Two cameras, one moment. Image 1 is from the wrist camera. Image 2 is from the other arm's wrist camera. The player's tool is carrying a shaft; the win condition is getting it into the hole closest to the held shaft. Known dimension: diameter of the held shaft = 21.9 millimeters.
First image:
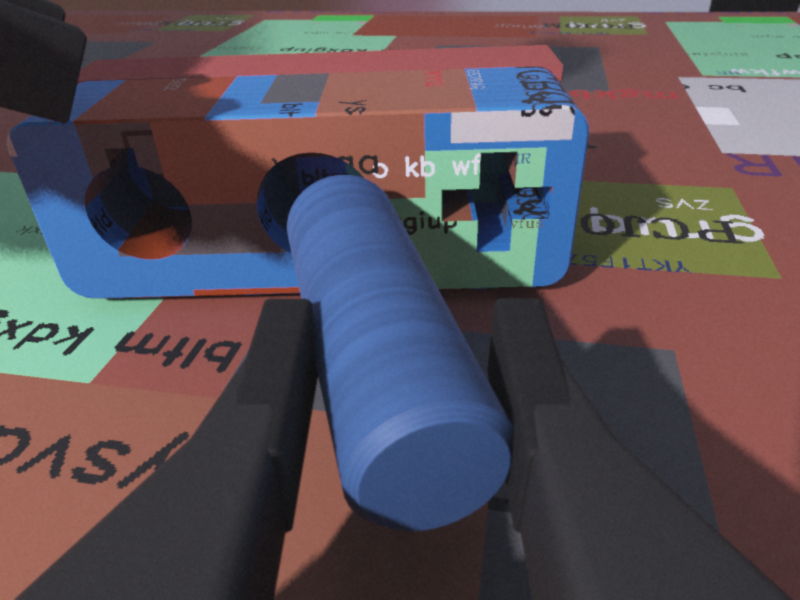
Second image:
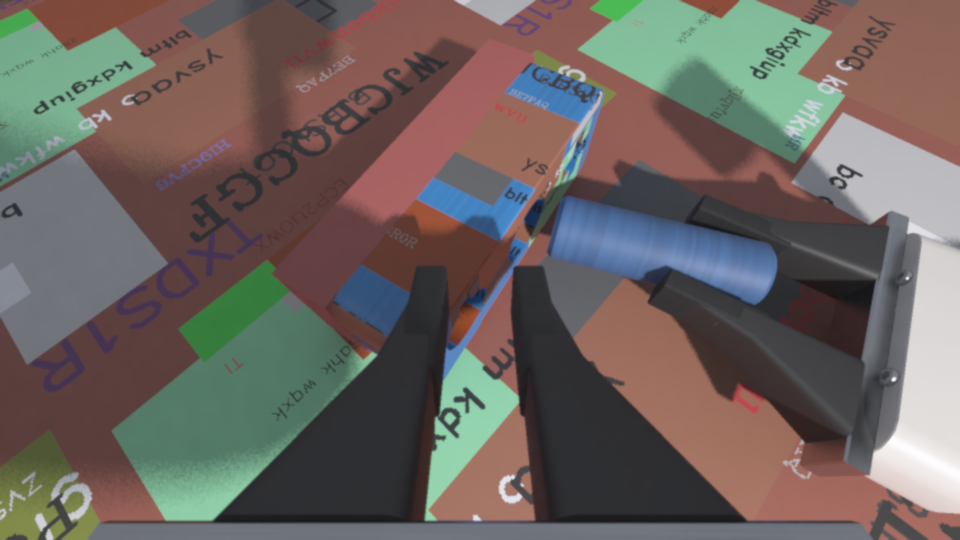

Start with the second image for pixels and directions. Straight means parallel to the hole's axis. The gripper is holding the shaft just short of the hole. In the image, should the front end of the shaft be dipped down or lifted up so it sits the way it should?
up
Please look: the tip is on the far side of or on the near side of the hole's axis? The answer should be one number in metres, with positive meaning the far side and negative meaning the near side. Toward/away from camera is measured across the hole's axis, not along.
0.0025
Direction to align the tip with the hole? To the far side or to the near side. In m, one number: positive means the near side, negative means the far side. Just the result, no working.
0.0025
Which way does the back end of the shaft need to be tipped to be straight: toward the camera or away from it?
The back end needs to be tipped toward the camera.
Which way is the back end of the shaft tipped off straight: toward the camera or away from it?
The back end is tipped away from the camera.
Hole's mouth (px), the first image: (316, 209)
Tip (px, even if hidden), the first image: (340, 222)
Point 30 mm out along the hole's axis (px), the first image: (297, 286)
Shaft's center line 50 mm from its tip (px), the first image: (400, 383)
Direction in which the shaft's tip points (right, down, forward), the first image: [-0.25, -0.56, 0.79]
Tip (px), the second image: (553, 225)
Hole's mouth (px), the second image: (526, 229)
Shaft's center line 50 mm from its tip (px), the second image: (702, 262)
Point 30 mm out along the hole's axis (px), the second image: (606, 269)
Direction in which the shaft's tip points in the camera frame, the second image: [-0.95, -0.26, 0.15]
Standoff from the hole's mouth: 0.0074 m
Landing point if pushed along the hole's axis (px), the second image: (535, 216)
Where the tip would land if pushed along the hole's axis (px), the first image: (343, 206)
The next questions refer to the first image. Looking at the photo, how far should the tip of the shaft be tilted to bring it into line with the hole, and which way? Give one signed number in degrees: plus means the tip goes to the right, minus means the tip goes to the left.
14°
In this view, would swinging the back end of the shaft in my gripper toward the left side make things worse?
No
